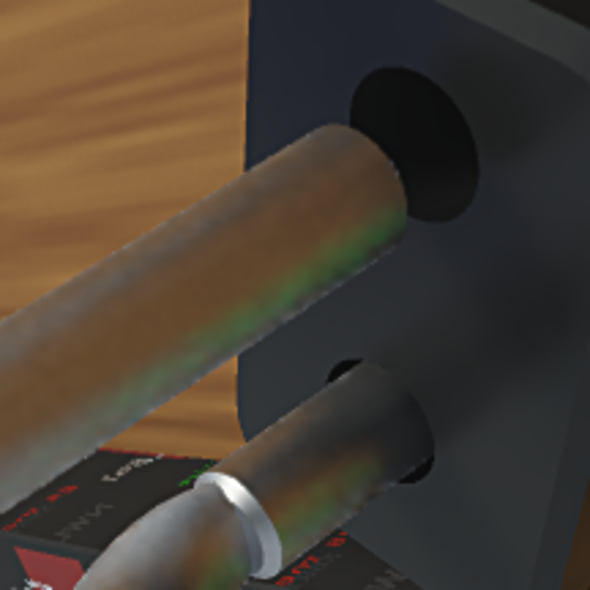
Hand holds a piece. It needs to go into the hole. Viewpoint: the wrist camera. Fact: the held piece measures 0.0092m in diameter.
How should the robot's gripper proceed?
It's lined up and straight, so slide it straight in.
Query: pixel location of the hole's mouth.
[412, 146]
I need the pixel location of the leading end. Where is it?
[362, 185]
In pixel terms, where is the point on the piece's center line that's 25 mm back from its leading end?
[70, 371]
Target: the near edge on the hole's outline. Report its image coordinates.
[462, 114]
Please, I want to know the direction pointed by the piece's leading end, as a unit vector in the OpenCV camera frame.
[0.74, -0.52, 0.42]
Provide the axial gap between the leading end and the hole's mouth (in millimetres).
5.7 mm
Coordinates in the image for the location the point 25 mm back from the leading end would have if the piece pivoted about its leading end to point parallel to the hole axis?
[70, 371]
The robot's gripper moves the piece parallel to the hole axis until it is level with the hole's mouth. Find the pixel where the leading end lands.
[421, 147]
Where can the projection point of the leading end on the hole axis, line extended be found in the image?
[353, 183]
